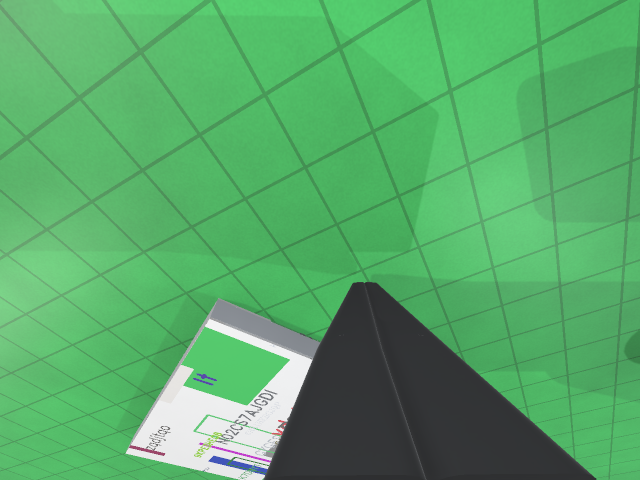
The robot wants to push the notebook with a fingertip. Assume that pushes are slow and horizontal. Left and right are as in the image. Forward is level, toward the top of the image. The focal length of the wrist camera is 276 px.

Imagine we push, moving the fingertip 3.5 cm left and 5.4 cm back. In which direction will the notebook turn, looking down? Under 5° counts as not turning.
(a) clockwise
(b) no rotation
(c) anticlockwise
b
